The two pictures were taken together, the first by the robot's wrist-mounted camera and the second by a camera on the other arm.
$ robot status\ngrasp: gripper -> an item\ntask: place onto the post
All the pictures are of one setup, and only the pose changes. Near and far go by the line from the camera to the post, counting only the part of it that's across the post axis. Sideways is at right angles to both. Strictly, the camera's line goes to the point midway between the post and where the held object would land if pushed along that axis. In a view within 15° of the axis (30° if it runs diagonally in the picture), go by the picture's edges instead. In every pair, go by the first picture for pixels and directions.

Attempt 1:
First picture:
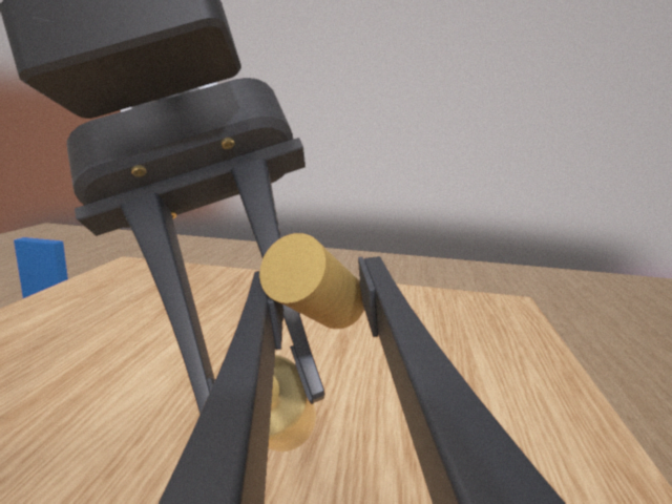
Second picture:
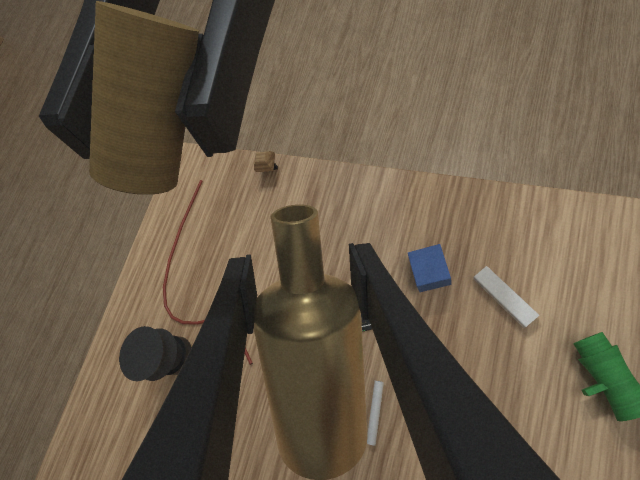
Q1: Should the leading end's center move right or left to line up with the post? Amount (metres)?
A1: 0.0300 m left

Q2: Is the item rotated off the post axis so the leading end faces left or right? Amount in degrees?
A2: 21° right

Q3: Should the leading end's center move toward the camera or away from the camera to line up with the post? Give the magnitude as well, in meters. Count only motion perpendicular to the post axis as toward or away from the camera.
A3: 0.0074 m toward
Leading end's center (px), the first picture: (339, 300)
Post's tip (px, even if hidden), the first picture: (251, 378)
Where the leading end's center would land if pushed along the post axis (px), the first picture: (339, 318)
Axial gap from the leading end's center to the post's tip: 0.0145 m

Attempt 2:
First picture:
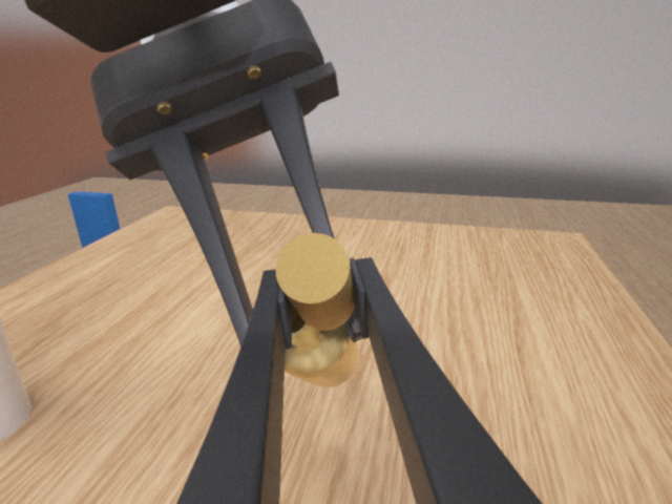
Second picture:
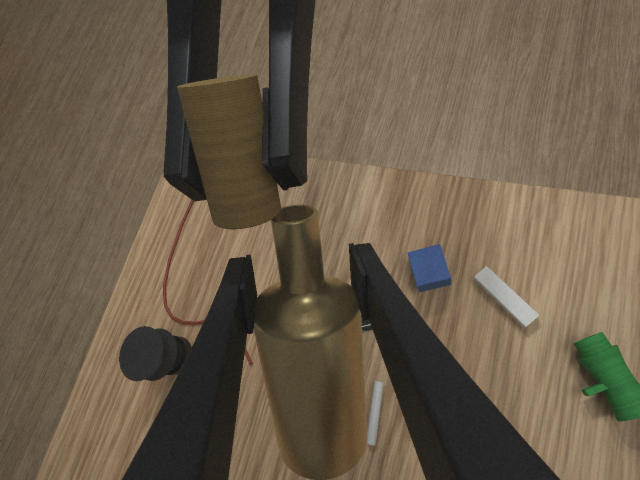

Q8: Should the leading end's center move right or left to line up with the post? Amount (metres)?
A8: 0.0100 m left

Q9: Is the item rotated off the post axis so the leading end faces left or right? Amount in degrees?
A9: 2° left

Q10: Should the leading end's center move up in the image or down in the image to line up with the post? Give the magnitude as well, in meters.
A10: 0.0038 m down
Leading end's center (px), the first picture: (325, 301)
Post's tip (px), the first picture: (290, 317)
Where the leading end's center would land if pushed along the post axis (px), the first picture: (326, 302)
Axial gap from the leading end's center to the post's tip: 0.0010 m

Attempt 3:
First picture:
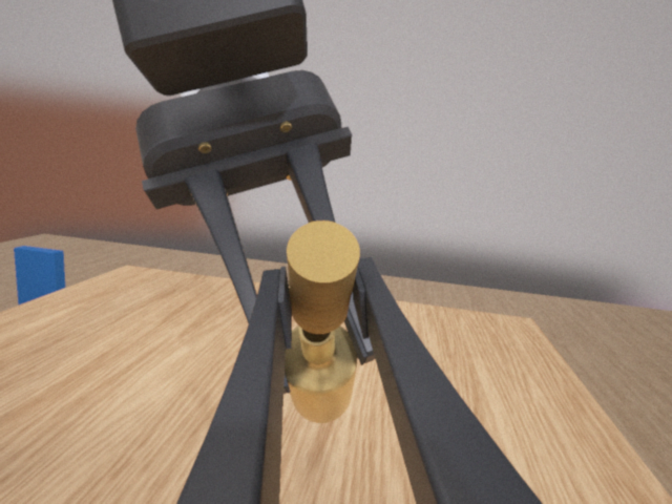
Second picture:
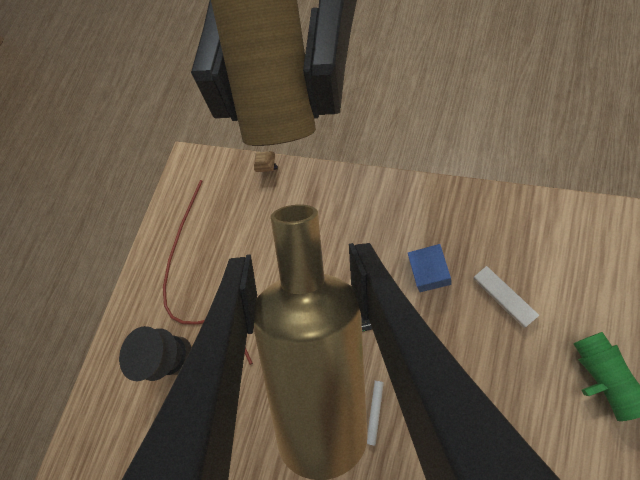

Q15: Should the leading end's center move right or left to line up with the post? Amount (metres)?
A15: 0.0013 m left

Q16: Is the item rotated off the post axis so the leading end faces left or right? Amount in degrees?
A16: 3° left

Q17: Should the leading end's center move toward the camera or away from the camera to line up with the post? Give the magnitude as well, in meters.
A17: 0.0008 m away
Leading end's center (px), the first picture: (319, 306)
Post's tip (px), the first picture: (316, 328)
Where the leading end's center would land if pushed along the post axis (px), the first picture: (320, 330)
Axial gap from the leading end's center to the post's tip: 0.0178 m

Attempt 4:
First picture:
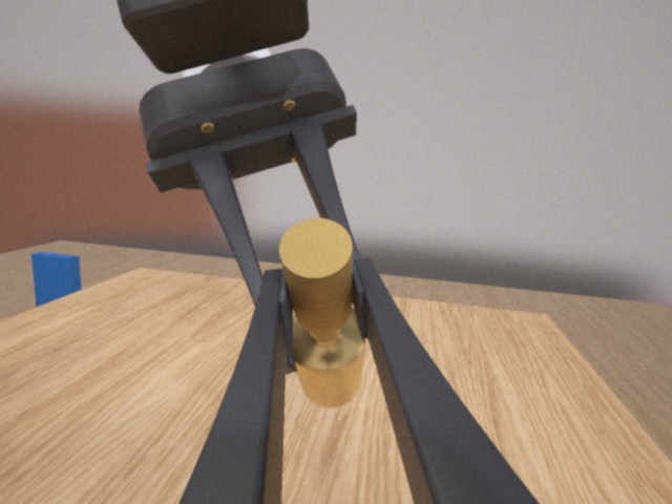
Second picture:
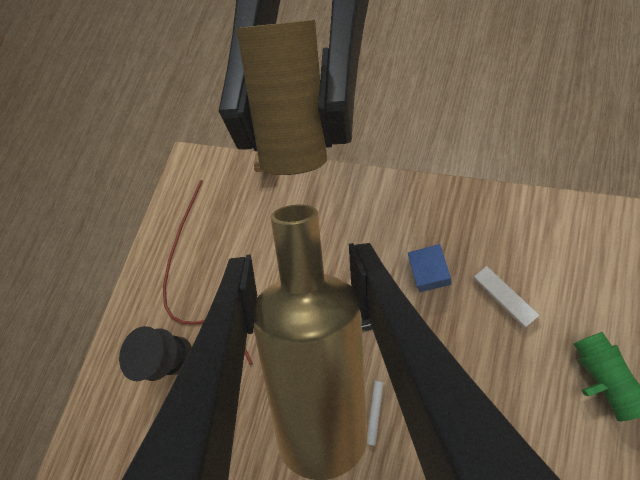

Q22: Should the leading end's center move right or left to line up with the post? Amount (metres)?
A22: 0.0001 m left

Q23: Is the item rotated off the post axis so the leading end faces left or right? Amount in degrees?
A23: 0°

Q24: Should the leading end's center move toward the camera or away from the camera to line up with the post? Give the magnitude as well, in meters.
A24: 0.0063 m away
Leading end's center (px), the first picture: (323, 307)
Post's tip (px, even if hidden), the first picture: (322, 302)
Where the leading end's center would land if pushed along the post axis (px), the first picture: (324, 321)
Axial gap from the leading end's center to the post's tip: 0.0101 m
